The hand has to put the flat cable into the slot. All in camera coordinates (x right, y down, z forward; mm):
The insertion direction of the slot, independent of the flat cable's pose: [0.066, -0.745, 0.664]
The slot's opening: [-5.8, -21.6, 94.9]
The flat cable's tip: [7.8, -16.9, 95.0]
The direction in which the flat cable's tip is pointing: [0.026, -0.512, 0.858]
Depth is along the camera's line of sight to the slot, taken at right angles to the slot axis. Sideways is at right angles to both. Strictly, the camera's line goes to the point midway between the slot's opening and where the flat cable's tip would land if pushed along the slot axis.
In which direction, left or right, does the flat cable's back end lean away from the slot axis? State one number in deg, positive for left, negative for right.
-1
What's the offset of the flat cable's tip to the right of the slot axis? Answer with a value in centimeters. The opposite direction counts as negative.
1.40
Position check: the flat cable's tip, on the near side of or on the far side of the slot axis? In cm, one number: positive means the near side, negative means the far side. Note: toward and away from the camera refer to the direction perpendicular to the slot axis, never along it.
-0.22
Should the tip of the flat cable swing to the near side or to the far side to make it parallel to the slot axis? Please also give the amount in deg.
near side, 18°
